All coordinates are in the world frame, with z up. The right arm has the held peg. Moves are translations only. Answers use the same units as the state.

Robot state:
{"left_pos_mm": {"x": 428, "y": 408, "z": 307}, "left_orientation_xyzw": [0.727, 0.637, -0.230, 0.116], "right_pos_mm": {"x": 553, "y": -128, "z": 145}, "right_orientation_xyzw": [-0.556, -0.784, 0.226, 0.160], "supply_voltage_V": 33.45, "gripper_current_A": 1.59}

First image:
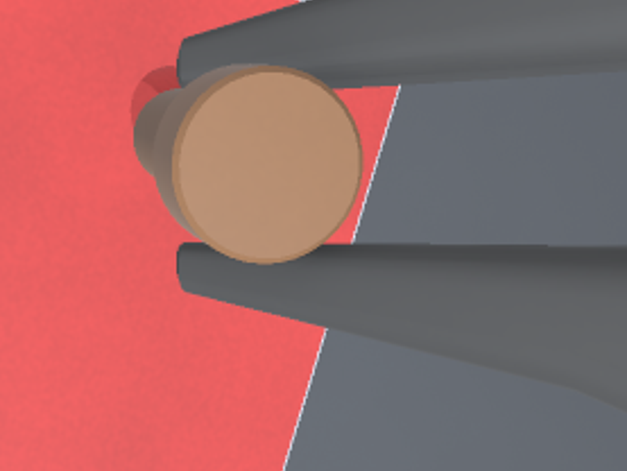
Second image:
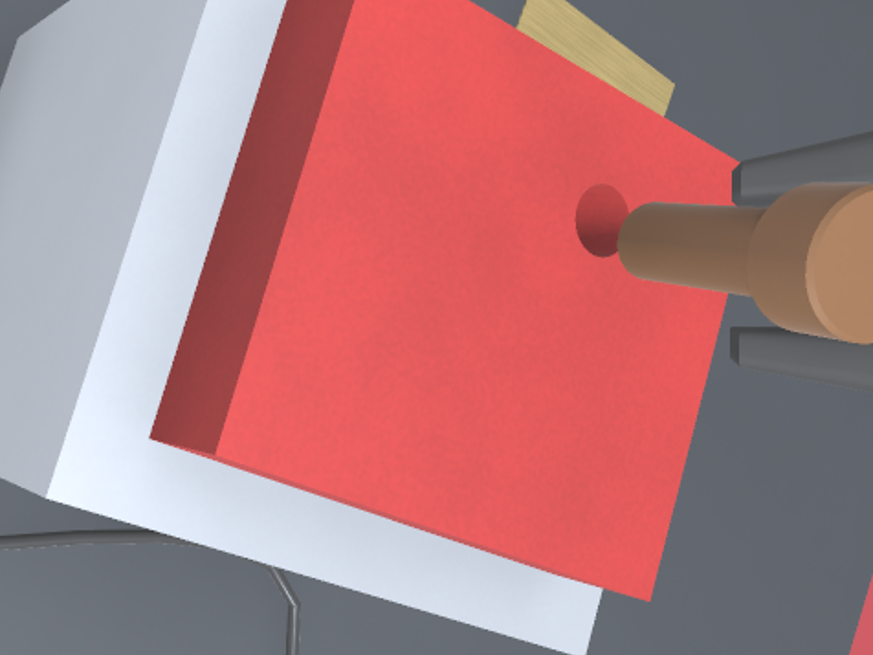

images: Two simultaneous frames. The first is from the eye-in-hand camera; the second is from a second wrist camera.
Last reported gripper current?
1.59 A
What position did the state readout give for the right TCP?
{"x": 553, "y": -128, "z": 145}
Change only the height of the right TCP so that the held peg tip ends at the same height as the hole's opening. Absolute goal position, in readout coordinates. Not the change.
{"x": 553, "y": -128, "z": 134}
